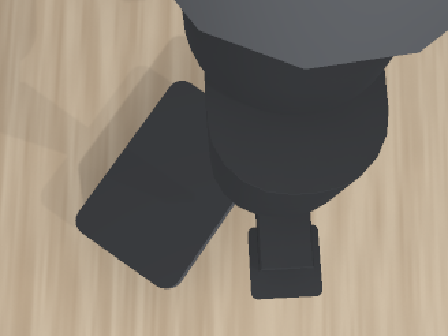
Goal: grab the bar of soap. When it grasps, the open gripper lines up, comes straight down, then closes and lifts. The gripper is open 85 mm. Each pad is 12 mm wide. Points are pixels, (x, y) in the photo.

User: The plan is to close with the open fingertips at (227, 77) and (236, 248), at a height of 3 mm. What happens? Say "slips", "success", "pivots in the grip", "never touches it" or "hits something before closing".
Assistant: slips
